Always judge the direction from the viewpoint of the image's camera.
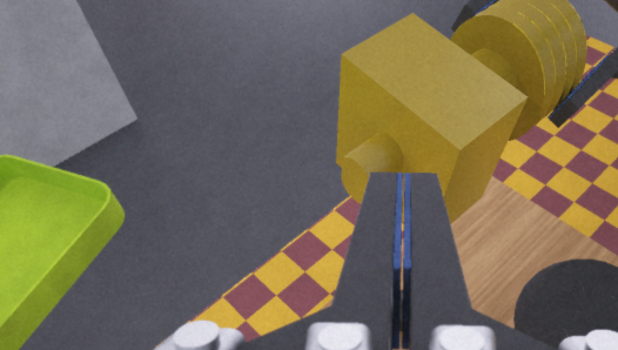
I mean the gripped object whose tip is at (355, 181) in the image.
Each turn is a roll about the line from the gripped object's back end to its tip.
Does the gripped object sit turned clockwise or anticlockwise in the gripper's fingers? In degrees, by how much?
13° anticlockwise
